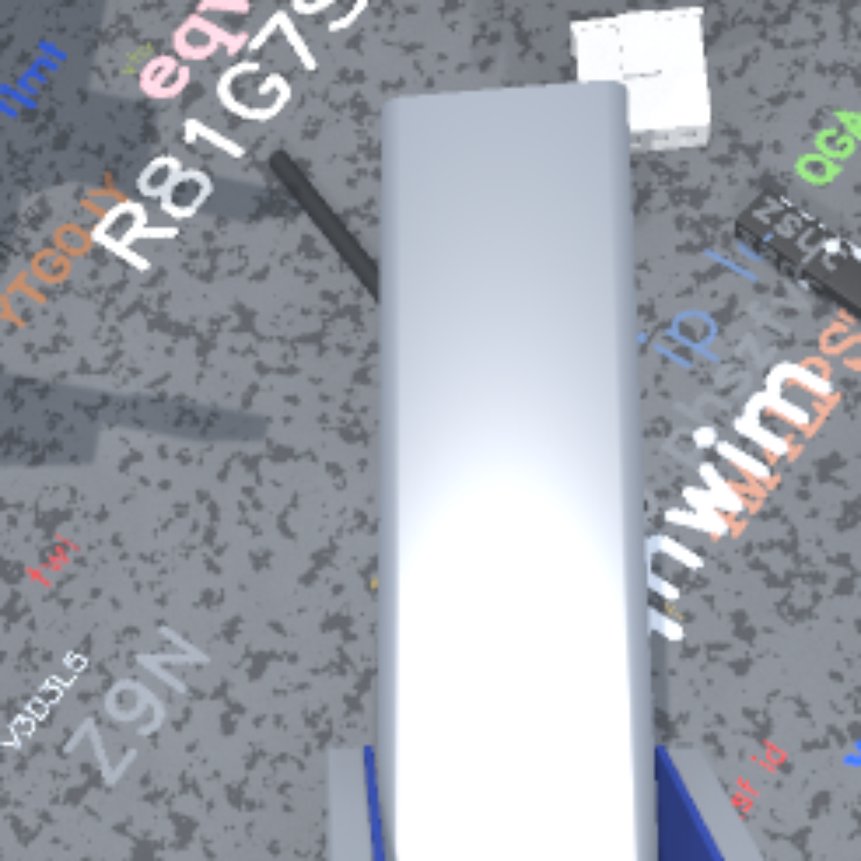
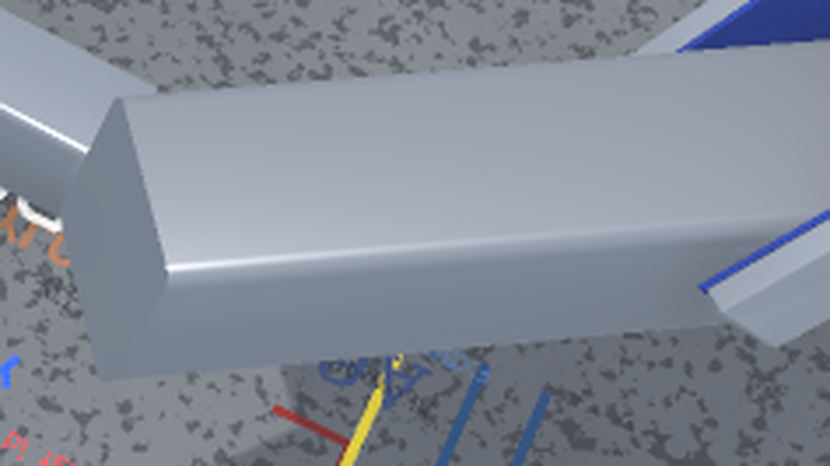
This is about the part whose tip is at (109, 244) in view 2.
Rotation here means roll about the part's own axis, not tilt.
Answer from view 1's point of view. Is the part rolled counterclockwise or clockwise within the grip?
Counterclockwise
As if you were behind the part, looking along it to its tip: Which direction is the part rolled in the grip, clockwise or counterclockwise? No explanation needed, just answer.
Counterclockwise
